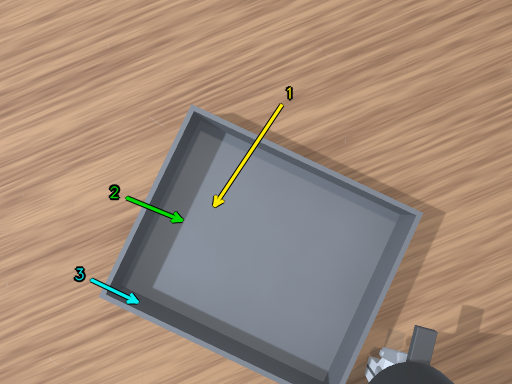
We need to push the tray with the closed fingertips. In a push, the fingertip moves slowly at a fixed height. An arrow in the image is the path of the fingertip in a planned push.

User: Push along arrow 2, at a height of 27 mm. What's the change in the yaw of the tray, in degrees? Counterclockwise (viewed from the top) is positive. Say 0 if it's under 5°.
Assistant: 0
